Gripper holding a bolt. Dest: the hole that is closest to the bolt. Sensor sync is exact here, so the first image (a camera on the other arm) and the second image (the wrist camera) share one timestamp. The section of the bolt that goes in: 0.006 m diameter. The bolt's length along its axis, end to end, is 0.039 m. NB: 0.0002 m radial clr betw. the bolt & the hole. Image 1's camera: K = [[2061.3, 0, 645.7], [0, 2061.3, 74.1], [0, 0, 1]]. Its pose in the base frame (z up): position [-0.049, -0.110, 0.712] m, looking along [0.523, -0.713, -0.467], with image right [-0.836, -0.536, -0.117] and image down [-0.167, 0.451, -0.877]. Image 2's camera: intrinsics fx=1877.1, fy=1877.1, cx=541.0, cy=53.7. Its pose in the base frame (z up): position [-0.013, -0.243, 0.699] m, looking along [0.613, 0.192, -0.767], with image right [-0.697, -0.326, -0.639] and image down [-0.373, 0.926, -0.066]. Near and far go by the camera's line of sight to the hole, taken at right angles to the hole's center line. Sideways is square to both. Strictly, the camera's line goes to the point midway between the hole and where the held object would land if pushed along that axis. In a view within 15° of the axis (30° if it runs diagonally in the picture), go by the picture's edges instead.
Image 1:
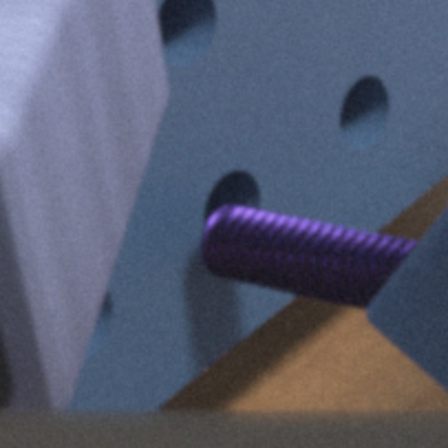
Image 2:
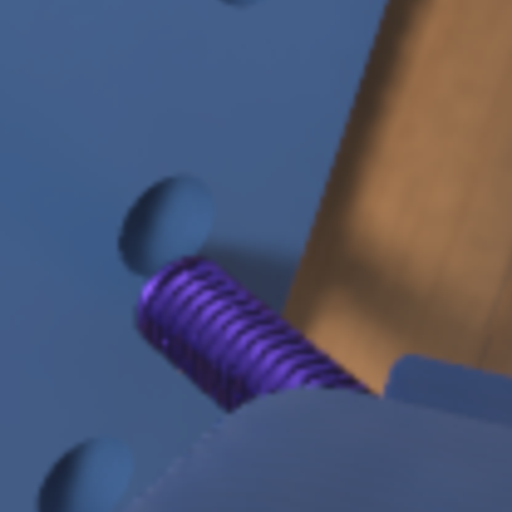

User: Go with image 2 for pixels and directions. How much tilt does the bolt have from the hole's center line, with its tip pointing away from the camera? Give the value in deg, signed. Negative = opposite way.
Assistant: 3
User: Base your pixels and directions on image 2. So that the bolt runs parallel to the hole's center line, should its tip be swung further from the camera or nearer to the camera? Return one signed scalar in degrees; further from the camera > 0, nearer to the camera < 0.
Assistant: -3
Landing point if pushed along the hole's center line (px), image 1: (203, 234)
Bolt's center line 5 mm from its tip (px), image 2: (225, 340)
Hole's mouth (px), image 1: (232, 209)
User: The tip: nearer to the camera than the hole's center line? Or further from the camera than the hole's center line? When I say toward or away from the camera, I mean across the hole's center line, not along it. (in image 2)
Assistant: Further
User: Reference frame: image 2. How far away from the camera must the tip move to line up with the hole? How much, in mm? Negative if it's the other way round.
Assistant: -2.0
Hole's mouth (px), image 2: (167, 226)
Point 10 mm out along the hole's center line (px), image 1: (326, 235)
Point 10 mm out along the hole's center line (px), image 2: (273, 305)
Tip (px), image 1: (225, 240)
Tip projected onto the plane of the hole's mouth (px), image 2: (154, 281)
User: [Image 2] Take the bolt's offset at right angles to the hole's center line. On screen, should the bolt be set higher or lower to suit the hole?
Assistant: higher
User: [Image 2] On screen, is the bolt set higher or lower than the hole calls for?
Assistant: lower
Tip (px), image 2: (177, 299)
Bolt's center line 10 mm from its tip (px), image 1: (319, 260)
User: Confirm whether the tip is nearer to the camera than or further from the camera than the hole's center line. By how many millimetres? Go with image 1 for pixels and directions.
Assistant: 2.4 mm nearer
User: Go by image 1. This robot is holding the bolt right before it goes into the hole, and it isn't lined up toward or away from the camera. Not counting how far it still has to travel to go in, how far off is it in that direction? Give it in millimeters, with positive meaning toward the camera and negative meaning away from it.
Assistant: +2.4 mm
